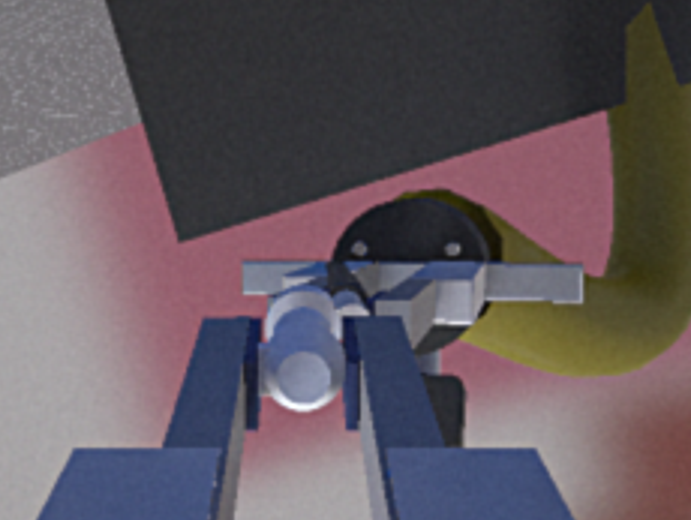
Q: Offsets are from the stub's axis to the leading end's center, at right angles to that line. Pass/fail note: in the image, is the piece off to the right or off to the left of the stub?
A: Off to the left

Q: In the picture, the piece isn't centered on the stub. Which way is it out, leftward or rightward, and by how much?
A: Leftward, 11.6 mm

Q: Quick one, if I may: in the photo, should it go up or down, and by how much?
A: Down, 1.7 mm

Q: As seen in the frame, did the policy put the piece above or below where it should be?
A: Above
